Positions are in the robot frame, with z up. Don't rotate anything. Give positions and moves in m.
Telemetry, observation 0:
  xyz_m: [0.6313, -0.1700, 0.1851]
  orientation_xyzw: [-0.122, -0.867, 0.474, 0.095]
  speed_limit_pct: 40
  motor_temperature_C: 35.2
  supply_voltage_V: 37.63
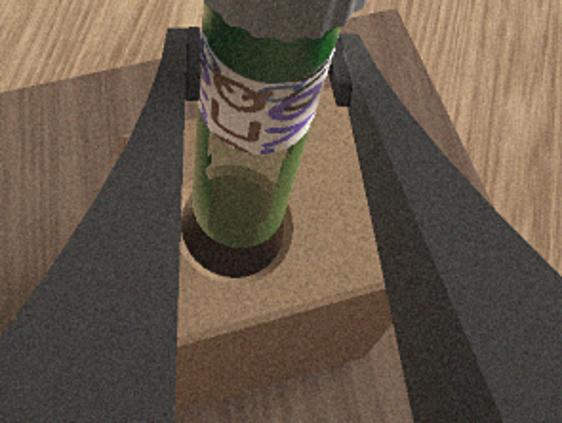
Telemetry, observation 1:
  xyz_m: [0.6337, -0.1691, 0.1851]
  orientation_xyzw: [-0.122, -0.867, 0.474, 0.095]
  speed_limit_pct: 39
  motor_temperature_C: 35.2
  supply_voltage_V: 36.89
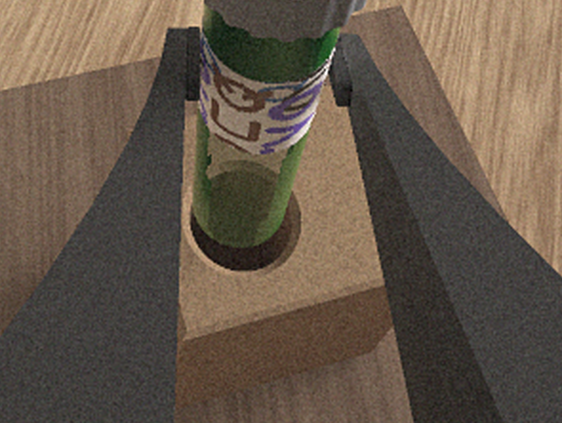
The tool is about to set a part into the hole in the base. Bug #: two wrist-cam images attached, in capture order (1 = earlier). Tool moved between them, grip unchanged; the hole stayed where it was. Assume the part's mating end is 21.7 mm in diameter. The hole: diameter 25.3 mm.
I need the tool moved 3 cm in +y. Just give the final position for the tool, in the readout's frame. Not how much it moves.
[0.6337, -0.1391, 0.1851]
